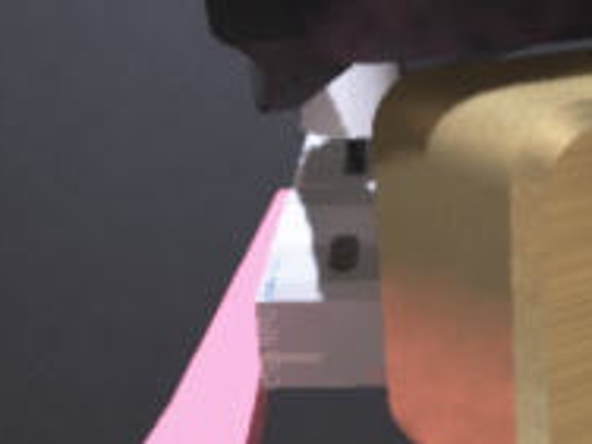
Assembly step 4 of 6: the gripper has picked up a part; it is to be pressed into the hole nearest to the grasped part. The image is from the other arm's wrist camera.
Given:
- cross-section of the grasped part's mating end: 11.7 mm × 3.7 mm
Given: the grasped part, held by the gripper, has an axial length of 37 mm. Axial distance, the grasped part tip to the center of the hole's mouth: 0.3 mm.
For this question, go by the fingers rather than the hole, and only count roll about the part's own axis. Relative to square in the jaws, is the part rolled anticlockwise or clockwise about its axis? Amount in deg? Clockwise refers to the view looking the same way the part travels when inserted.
26° clockwise
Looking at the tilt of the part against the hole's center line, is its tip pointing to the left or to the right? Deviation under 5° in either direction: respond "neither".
neither
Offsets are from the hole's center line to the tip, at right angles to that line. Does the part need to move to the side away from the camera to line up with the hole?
No
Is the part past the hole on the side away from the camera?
Yes
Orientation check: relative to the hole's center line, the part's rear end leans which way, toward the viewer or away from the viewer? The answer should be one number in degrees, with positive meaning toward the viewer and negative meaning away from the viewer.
-1
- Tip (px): (357, 154)
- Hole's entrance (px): (355, 164)
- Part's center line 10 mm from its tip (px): (354, 105)
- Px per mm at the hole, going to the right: 5.2
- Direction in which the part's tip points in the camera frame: [0.03, 0.94, 0.33]
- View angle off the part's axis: 72°
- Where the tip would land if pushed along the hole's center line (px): (357, 155)
